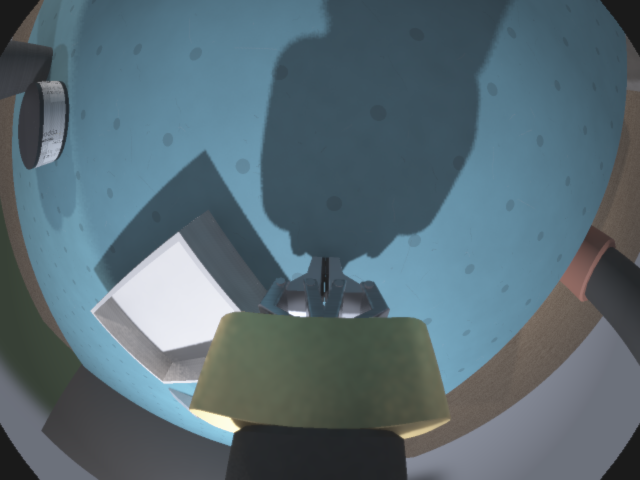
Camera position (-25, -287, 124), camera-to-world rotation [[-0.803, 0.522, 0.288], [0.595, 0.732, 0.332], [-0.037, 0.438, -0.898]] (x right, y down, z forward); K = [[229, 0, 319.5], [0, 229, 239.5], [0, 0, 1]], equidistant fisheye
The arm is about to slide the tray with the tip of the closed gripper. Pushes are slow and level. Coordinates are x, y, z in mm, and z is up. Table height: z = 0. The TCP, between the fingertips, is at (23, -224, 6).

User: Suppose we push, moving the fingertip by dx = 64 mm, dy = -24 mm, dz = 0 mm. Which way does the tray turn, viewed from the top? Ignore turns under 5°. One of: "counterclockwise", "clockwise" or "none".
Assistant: none
